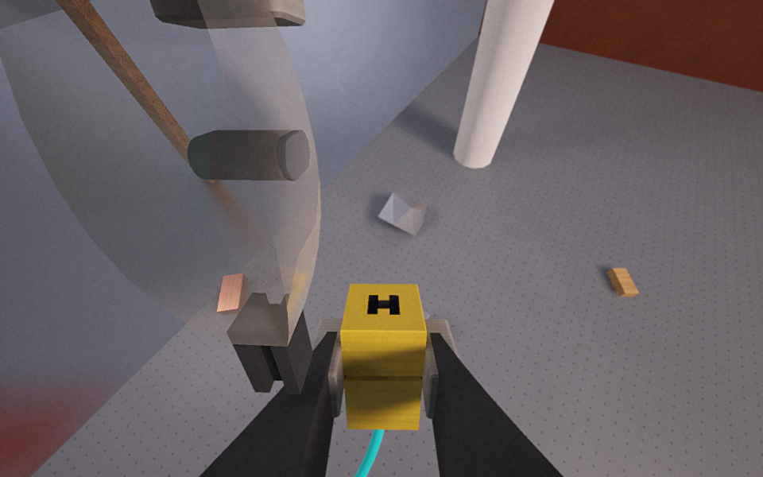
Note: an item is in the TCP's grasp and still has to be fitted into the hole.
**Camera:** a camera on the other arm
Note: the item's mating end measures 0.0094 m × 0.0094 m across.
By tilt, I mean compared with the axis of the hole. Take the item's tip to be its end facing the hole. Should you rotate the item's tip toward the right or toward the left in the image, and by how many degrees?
Toward the left, 2°
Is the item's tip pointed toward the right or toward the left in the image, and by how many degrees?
Toward the right, 2°
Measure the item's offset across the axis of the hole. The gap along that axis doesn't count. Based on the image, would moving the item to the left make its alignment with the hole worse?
Yes
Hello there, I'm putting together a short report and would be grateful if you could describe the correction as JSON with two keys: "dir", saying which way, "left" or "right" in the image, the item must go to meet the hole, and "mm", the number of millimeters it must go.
{"dir": "right", "mm": 26}
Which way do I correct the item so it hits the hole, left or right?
right
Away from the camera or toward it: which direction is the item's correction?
Away from the camera.
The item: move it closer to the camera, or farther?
Farther
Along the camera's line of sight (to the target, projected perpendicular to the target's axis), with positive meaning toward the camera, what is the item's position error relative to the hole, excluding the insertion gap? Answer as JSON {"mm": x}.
{"mm": 23}
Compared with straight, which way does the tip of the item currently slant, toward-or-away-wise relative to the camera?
Away from the camera
